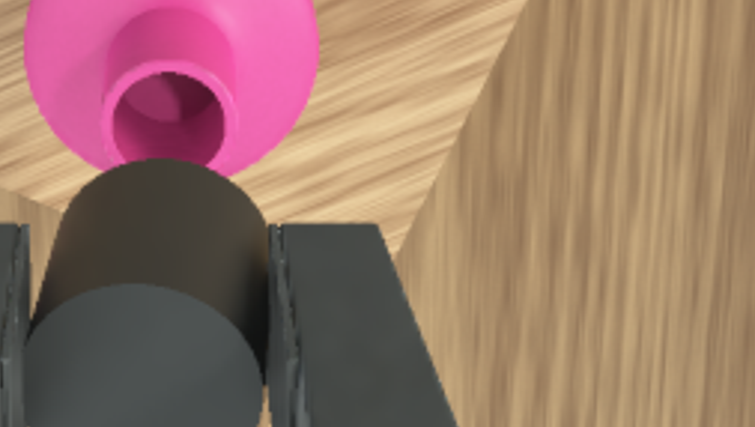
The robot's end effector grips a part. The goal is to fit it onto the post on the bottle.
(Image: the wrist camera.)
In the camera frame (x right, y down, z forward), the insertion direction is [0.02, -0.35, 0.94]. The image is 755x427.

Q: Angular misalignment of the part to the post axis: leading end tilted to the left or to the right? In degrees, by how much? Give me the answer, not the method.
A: Right, 4.1 deg

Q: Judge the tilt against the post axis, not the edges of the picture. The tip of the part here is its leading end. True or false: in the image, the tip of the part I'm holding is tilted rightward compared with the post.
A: True

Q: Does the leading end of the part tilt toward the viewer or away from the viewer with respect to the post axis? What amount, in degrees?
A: Toward, 4.7 deg

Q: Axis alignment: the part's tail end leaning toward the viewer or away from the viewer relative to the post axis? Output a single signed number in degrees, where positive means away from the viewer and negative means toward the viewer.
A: +4.7

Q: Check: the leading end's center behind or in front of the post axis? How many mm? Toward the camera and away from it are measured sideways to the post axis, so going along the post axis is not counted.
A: 0 mm
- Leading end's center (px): (164, 256)
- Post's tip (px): (168, 126)
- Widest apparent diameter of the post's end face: 139 px
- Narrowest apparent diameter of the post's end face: 130 px
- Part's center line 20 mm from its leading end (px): (142, 376)
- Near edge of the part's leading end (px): (166, 156)
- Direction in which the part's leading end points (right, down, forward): [0.09, -0.43, 0.90]
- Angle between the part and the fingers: 7.9 deg
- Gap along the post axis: 34 mm
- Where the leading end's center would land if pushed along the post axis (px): (168, 123)
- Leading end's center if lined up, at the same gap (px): (164, 259)
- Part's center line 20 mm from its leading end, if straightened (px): (161, 358)
